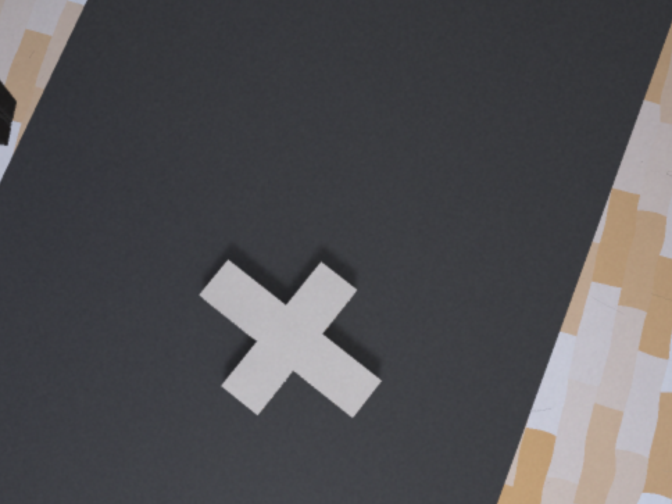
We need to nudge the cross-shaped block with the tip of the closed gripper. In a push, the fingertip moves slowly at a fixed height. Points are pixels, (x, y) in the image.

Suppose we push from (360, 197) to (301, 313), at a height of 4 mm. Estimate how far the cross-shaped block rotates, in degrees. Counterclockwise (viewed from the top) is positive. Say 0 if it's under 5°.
0
